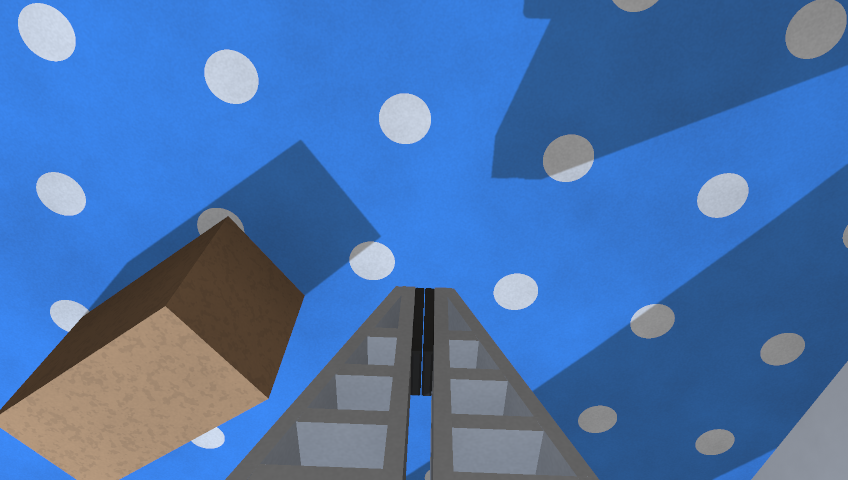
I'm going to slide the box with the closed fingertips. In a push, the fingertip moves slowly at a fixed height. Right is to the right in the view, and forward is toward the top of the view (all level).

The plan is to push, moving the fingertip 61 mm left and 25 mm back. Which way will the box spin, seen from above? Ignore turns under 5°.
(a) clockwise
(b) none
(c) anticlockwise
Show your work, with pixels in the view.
The push goes from (424, 307) to (202, 377).
In the view, it goes mostly left.
The center of mass is at (162, 352). Projected to the push's height, it's at (133, 398).
The push's line passes through the center of mass.
Pushing left, through the center of mass, slides it with almost no turn.
Answer: b
